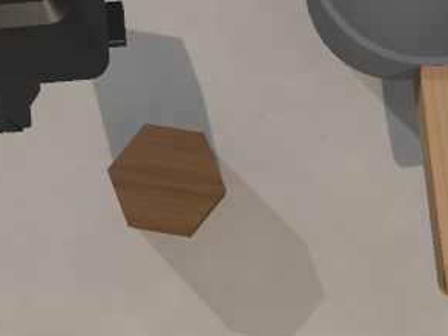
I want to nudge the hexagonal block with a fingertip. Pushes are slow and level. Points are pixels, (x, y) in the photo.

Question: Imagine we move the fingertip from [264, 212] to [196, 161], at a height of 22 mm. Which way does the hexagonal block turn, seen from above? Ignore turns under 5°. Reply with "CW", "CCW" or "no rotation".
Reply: CCW
